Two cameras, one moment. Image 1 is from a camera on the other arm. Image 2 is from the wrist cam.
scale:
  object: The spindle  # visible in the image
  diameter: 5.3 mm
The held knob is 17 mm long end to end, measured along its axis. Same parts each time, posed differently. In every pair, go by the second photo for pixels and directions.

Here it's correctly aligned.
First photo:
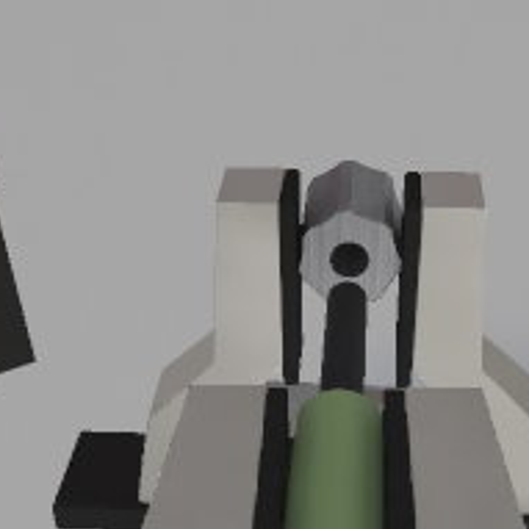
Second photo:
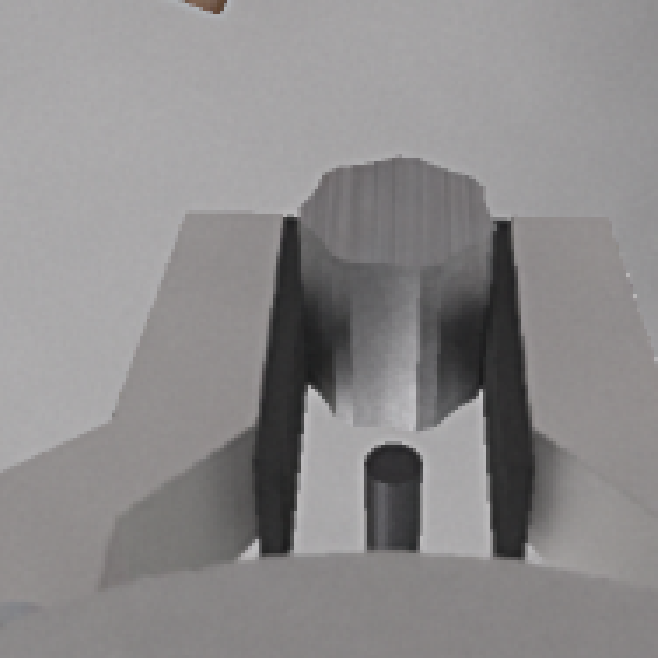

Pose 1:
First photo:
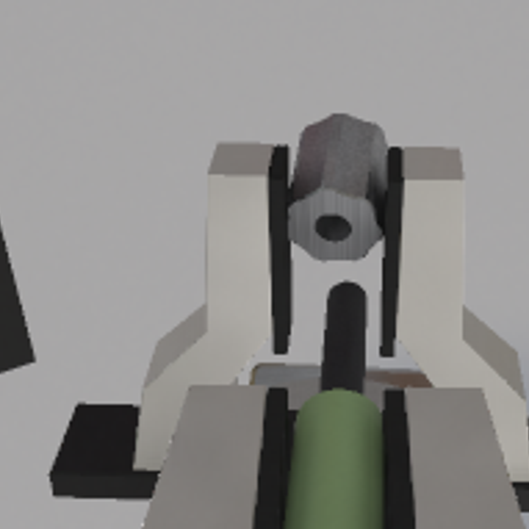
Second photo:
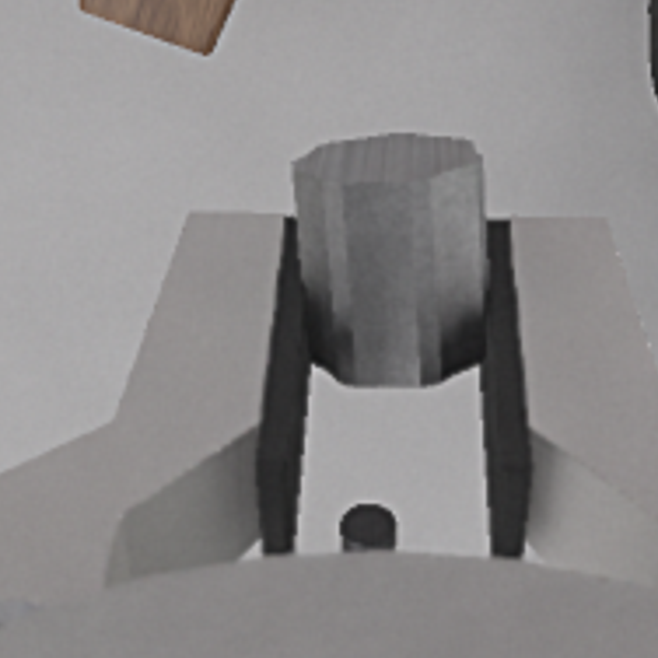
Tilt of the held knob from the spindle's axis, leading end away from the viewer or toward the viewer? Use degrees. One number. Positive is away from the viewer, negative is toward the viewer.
-18
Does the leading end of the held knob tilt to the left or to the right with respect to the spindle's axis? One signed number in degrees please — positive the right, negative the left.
4

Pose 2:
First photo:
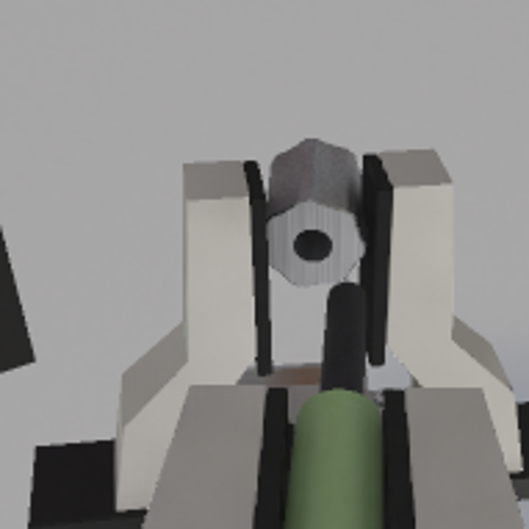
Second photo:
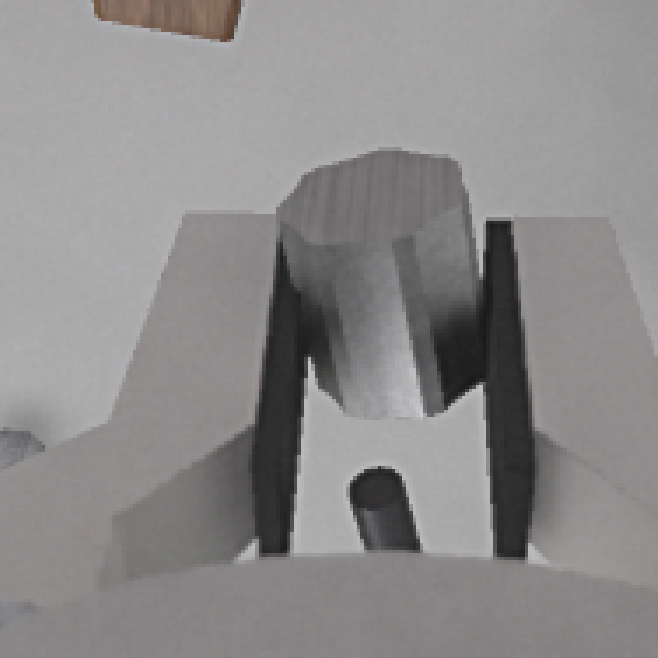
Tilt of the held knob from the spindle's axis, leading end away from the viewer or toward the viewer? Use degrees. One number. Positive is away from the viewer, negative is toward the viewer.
-6
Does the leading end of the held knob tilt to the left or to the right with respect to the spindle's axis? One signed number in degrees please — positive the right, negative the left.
-3

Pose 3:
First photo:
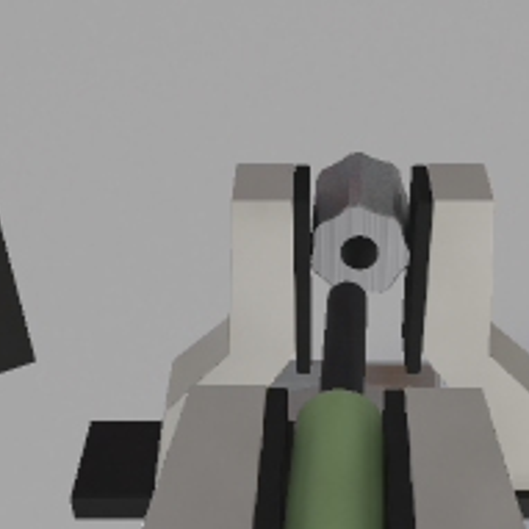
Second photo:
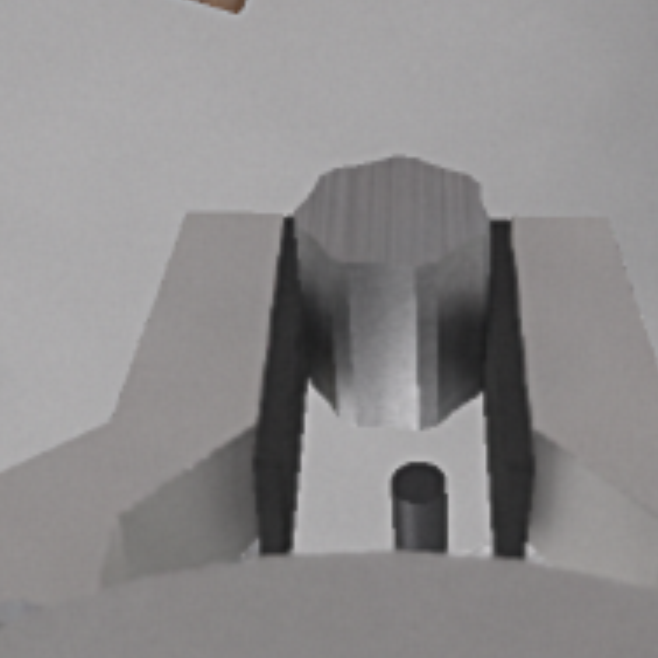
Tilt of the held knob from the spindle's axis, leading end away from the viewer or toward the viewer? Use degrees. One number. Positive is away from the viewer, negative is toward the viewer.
-2
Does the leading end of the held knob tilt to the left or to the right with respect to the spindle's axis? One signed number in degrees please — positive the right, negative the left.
-1

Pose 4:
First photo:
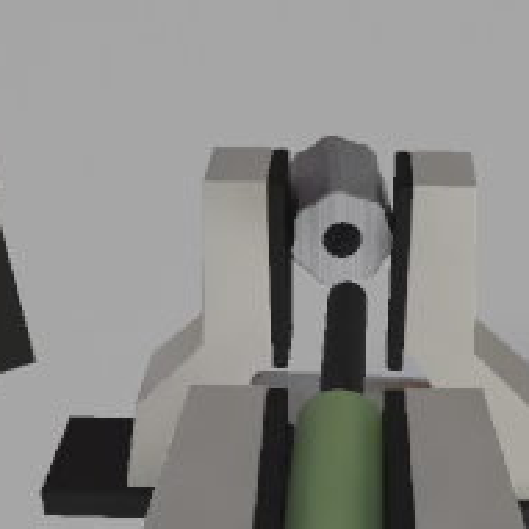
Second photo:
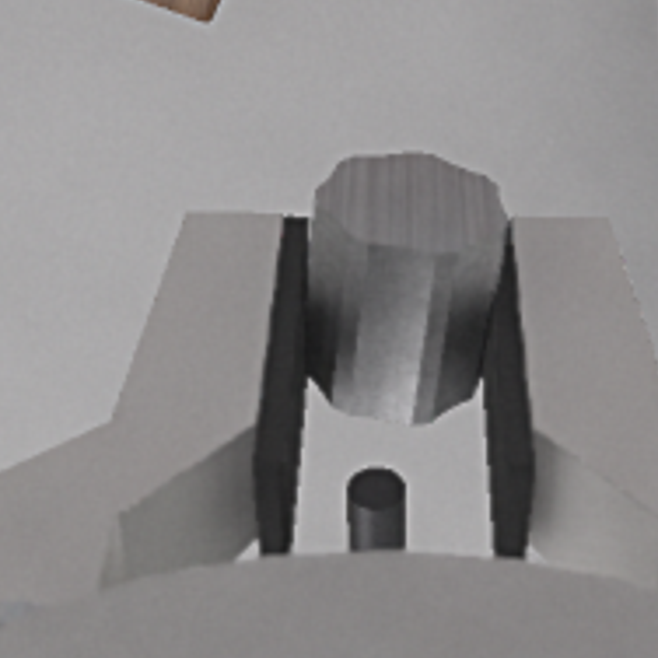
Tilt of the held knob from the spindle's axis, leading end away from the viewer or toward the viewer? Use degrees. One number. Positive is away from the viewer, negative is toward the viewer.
-3
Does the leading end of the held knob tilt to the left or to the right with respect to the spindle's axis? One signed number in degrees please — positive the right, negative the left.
-6
